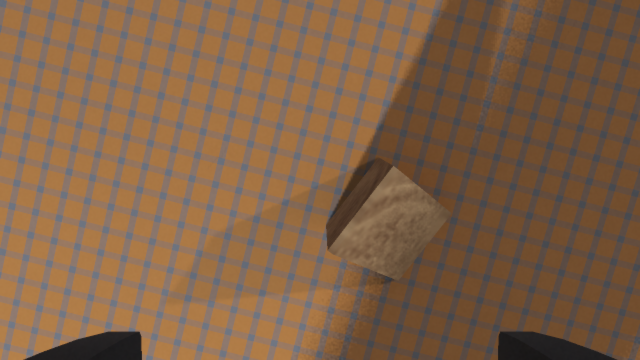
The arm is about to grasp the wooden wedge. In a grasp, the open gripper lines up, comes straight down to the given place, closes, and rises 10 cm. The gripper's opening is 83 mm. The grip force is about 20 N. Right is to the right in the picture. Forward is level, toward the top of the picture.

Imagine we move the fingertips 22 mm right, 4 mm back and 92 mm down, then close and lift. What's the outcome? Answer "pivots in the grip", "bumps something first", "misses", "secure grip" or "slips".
slips
